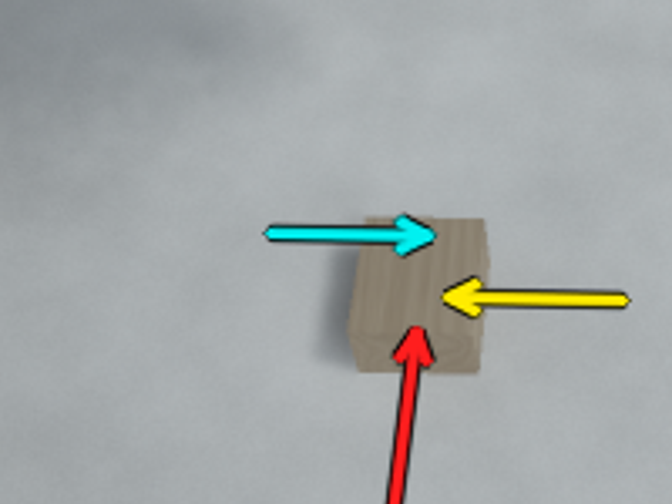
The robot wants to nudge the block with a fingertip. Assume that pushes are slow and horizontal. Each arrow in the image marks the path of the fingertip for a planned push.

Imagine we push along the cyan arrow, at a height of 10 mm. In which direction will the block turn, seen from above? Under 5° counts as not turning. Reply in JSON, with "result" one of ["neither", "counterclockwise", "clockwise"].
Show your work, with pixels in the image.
The push goes from (271, 233) to (427, 235).
In the image, it goes mostly right.
The center of mass is at (421, 295). Projected to the push's height, it's at (420, 288).
The push's line passes above the center of mass.
Pushing right, above the center of mass, turns it clockwise.
Answer: {"result": "clockwise"}
